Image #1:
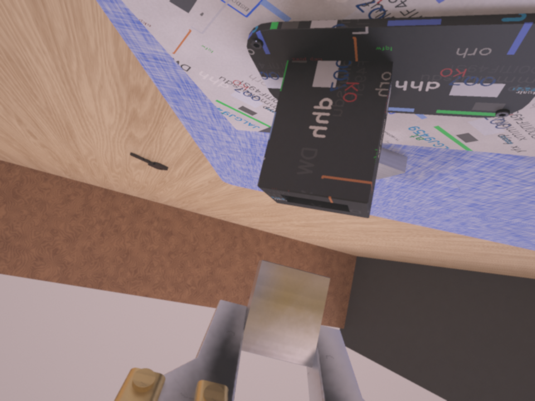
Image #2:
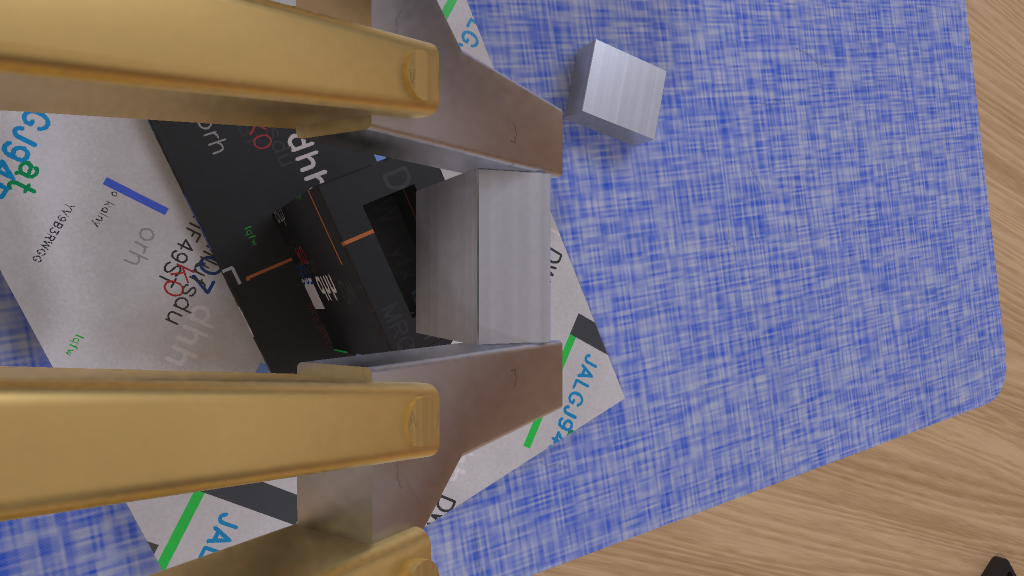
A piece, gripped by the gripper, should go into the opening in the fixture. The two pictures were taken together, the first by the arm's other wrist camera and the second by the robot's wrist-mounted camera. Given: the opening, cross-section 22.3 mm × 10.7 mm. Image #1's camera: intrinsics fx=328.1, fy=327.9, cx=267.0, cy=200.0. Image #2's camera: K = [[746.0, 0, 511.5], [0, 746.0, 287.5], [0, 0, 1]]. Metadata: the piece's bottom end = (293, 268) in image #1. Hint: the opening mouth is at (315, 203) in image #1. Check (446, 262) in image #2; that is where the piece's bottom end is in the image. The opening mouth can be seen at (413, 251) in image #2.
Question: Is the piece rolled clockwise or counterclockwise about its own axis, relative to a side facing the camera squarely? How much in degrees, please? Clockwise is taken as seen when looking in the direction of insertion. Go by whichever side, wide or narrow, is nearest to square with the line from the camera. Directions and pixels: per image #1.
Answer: Clockwise, 11°
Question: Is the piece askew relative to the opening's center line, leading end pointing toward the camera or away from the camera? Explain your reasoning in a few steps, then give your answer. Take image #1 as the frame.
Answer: If it were straight, the piece would be seen about 90° from end-on
It's seen about 87° from end-on
Its tail end leans 90 - 87 = 3° toward the camera, so its leading end points away from the camera
Final answer: Away
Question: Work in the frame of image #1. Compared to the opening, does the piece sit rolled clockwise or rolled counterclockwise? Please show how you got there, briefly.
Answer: Across its leading end, its midline runs from (260, 260) to (325, 277)
Matched to the opening, that would run from (262, 261) to (326, 276)
So it's rolled about 24° clockwise
Final answer: Clockwise
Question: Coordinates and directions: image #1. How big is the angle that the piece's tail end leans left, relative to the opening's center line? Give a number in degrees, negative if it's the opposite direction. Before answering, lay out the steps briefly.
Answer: Leading end at (293, 268)
20 mm back along its center line: (278, 334)
If it were straight, that would be at (279, 334)
The difference has a component of 1.2 px left
At about 3.32 px/mm, that's 1.2 / 3.32 = 0.4 mm
Its tail end leans asin(0.4 / 20) = 1° that way, so its leading end points right
Final answer: 1
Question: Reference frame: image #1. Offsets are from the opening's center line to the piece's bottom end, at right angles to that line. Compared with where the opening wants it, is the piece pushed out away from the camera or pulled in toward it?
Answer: Pulled in
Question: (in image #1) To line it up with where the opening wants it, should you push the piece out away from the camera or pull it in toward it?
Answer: Push out
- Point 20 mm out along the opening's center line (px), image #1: (303, 262)
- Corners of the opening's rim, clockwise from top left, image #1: (280, 194), (347, 205), (350, 212), (287, 202)
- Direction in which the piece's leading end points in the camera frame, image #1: [0.25, -0.94, 0.23]
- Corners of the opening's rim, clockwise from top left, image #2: (362, 205), (414, 184), (461, 293), (412, 318)
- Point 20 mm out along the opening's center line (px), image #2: (455, 242)
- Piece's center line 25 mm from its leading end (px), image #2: (512, 257)
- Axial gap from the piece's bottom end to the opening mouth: 22.8 mm
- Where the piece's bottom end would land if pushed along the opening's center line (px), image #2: (399, 268)
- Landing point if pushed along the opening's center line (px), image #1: (307, 199)
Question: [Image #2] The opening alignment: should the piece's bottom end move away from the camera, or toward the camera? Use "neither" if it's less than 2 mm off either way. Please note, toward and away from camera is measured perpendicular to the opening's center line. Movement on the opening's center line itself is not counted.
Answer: Away
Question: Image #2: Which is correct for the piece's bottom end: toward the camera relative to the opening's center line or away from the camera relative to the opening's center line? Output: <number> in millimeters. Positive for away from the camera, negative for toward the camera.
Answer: -3.2
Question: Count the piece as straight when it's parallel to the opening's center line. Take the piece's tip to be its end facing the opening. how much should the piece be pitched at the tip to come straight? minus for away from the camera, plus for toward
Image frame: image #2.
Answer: +3°
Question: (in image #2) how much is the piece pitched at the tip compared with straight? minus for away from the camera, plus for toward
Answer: -3°
